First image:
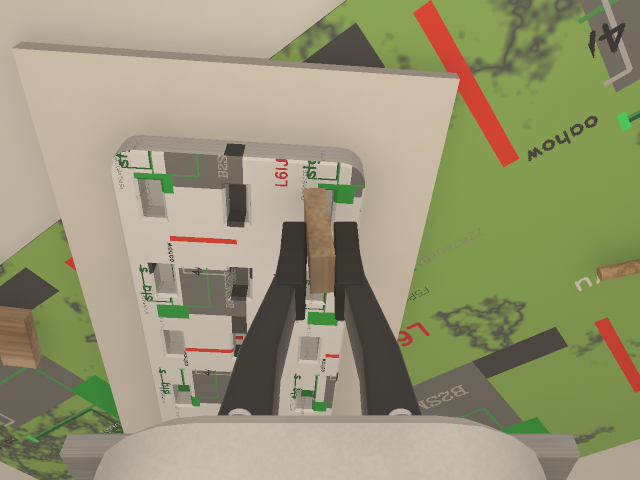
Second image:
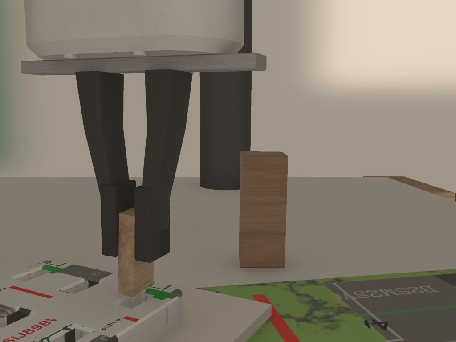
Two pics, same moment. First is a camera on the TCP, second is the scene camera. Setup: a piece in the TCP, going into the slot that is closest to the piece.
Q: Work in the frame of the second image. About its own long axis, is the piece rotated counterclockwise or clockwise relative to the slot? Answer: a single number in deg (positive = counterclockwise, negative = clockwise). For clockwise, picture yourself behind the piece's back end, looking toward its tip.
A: 4
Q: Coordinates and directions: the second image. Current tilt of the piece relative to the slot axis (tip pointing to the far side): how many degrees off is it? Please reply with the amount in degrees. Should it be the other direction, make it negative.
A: 5
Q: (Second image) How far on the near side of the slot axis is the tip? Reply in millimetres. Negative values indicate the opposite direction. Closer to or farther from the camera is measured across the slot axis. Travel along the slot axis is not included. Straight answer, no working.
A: -5.0
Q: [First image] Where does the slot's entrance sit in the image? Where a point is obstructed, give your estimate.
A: [321, 210]
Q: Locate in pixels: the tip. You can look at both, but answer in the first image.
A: [314, 206]
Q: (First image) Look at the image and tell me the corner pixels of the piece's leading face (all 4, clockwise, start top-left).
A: [303, 188], [324, 187], [324, 222], [304, 223]
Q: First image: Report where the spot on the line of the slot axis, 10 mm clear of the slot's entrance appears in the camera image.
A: [321, 225]
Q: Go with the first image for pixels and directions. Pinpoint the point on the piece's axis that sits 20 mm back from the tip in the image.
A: [318, 239]
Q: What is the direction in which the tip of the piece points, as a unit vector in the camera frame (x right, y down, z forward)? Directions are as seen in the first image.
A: [-0.08, -0.65, 0.75]
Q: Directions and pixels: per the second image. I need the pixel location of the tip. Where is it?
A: [136, 287]
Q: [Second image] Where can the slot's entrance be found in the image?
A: [136, 297]
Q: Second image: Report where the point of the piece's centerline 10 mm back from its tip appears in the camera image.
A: [136, 268]
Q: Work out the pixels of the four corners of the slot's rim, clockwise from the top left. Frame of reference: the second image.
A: [115, 303], [140, 289], [155, 293], [131, 307]
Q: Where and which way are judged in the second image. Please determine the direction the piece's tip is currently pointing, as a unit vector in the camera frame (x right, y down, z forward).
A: [-0.07, 0.97, 0.21]
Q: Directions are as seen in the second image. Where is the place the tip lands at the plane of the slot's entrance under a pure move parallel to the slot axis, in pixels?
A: [136, 293]
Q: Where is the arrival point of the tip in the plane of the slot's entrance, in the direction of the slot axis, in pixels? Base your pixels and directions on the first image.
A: [314, 202]
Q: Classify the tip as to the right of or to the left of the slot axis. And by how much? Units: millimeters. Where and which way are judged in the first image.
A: 2.8 mm left
